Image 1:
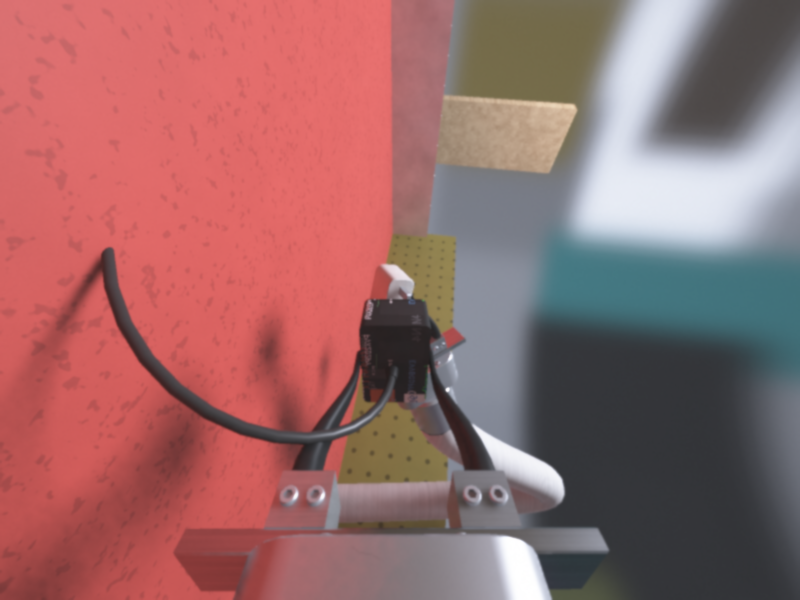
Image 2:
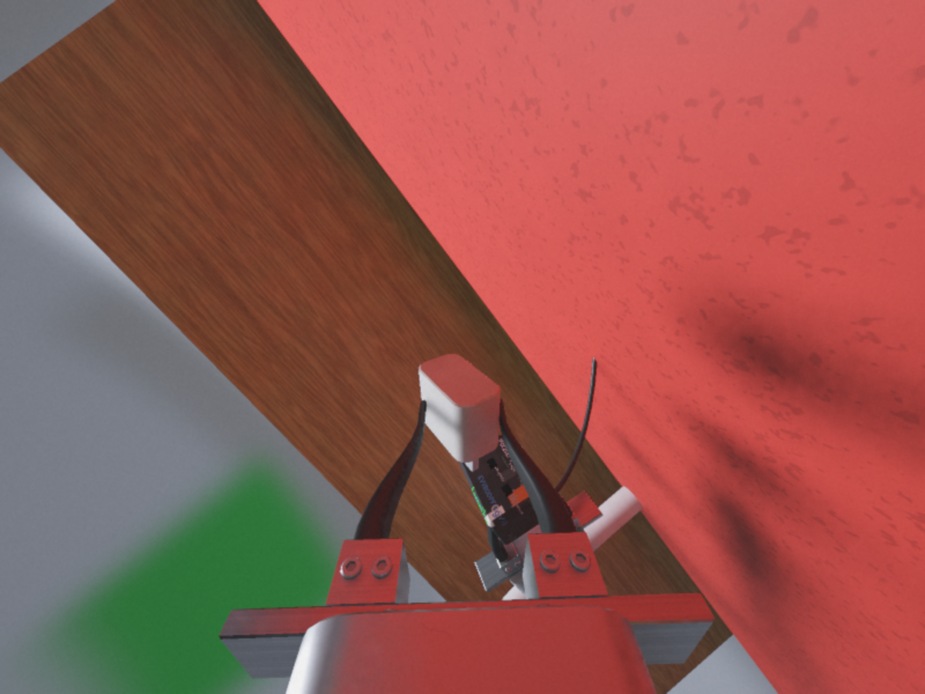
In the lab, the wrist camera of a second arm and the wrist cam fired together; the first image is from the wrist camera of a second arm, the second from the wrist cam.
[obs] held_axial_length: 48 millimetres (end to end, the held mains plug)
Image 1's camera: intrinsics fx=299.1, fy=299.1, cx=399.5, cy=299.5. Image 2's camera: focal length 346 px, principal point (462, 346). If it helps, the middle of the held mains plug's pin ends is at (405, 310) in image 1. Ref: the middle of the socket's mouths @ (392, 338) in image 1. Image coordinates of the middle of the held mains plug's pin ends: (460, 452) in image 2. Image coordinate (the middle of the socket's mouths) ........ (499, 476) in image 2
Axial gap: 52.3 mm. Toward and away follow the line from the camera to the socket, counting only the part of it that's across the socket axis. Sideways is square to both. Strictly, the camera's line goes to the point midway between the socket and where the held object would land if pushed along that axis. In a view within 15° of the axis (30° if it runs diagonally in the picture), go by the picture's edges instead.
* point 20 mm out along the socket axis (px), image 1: (392, 321)
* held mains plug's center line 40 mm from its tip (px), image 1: (387, 288)
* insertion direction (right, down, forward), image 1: [0.01, 0.48, -0.88]
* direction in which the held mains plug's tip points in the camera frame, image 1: [0.40, 0.46, -0.79]
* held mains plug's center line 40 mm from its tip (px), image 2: (457, 391)
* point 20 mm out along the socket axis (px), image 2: (488, 460)
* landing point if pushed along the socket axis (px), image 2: (493, 498)
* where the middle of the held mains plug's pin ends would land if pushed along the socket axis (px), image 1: (407, 351)
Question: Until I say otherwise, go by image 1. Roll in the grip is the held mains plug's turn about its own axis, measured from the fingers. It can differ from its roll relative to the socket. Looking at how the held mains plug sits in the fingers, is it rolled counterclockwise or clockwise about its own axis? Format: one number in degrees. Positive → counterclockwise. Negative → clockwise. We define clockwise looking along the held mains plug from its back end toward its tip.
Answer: +32.0
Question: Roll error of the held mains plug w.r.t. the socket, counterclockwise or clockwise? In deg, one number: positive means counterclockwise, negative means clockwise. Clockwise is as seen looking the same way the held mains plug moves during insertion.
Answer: +12.8
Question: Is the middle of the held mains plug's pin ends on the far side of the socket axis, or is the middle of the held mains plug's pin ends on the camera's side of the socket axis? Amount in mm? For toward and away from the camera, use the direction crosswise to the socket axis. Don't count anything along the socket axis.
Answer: far side, 11 mm
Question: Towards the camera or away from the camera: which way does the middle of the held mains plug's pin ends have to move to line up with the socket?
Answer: towards
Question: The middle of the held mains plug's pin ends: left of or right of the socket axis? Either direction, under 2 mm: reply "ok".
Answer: right
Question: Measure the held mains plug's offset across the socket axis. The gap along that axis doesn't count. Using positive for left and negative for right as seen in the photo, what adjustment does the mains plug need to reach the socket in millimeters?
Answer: +10 mm
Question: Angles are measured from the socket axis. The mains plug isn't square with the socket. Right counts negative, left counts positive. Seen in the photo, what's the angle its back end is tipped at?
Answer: 23.2°
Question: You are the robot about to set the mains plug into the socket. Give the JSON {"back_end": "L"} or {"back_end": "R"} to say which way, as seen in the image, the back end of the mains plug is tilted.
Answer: {"back_end": "L"}
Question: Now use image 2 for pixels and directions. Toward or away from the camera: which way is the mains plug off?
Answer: Toward the camera
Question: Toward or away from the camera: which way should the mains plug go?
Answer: Away from the camera
